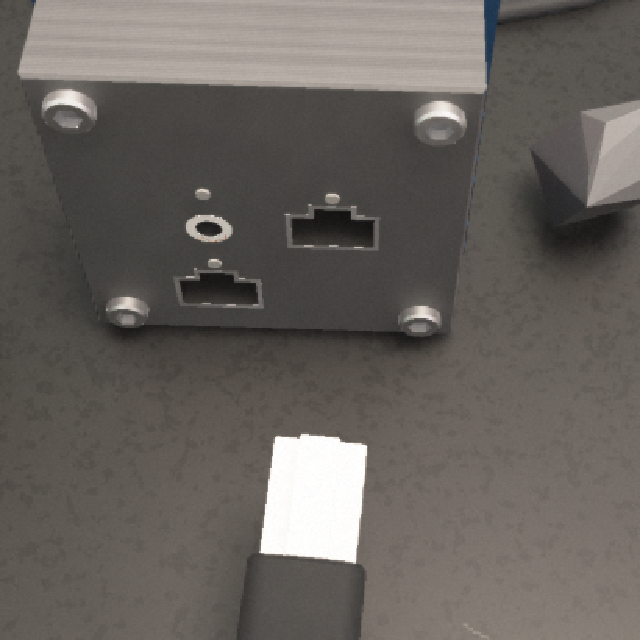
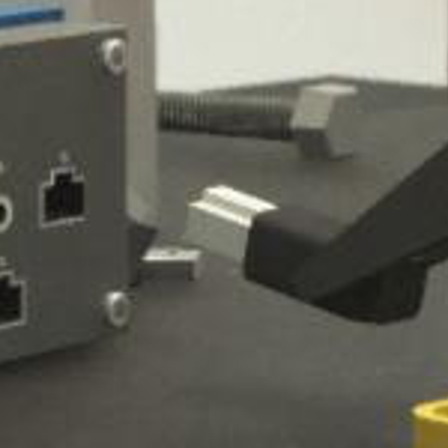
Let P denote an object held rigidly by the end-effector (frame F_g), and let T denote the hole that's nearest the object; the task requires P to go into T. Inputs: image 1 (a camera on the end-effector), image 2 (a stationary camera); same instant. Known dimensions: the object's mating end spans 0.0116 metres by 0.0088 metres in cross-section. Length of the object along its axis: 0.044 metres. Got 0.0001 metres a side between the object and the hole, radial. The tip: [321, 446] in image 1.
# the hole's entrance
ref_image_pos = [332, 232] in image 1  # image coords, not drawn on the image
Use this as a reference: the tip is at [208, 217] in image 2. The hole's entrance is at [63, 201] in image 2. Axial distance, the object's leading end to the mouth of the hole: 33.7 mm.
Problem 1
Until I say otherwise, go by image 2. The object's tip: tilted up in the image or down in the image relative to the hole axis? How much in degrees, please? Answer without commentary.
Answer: Up, 12°
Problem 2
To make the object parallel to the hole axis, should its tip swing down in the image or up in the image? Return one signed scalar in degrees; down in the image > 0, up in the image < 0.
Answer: 12
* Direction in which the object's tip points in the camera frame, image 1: [0.09, -0.92, 0.38]
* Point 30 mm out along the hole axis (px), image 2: [191, 215]
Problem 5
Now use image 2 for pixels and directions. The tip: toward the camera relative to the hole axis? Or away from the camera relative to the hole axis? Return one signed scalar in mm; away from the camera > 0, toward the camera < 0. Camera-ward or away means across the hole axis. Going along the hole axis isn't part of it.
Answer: 0
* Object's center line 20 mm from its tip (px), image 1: [303, 605]
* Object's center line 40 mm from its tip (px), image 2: [381, 284]
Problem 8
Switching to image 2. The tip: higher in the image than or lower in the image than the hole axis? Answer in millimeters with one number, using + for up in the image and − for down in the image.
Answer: 0
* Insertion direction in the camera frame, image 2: [-0.67, -0.12, 0.73]
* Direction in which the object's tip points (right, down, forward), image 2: [-0.61, -0.32, 0.72]
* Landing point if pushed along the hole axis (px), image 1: [333, 232]
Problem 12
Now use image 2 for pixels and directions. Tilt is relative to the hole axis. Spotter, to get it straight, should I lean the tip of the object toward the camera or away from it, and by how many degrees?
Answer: Toward the camera, 2°
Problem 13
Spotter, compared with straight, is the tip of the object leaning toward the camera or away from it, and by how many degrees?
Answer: Away from the camera, 2°
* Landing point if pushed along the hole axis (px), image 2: [63, 201]
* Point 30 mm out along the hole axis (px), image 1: [322, 420]
